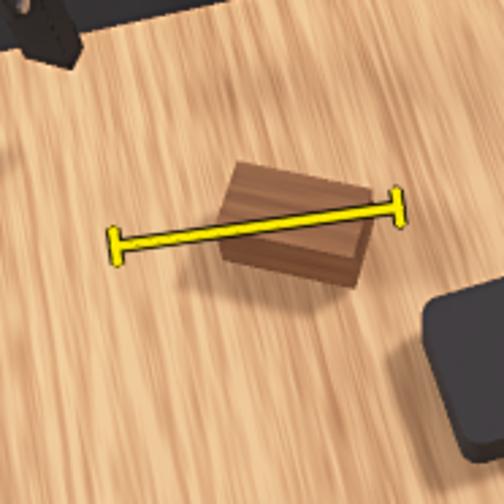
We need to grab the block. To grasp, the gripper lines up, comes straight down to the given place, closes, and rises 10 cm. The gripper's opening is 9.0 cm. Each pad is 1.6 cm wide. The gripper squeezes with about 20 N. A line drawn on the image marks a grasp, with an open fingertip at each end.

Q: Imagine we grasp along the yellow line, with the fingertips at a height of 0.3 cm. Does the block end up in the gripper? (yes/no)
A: yes
